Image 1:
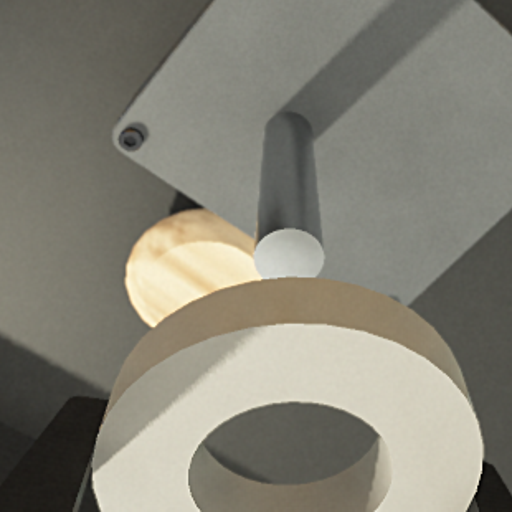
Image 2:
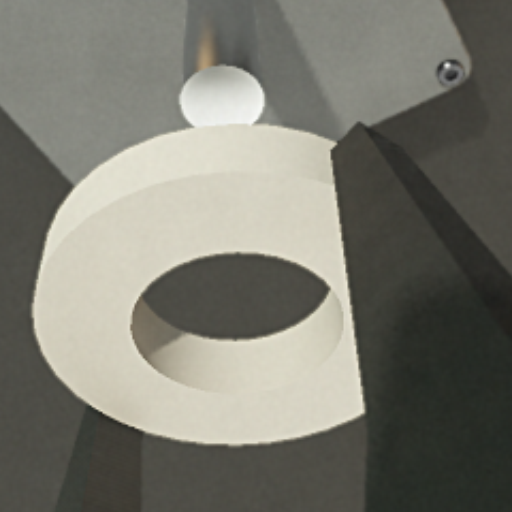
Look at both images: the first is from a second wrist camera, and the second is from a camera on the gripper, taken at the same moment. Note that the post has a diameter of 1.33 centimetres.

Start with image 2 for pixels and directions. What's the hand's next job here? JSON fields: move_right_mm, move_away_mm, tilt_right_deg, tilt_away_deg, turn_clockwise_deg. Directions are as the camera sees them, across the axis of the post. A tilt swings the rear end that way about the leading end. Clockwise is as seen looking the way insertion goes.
{"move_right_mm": -1.3, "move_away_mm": -0.7, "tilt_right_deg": 0, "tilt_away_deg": 0, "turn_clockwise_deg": 0}
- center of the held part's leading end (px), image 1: (291, 420)
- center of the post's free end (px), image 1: (289, 258)
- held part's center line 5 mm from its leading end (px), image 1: (291, 453)
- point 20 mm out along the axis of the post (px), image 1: (289, 334)
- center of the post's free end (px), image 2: (222, 101)
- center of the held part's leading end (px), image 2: (235, 276)
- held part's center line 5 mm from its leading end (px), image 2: (236, 307)
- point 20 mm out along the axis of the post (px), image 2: (223, 180)
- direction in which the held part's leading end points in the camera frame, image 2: [-0.01, -0.61, 0.80]
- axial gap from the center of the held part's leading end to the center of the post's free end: 37.6 mm
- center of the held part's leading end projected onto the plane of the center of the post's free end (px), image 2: (230, 104)
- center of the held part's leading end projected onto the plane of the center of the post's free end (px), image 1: (289, 252)
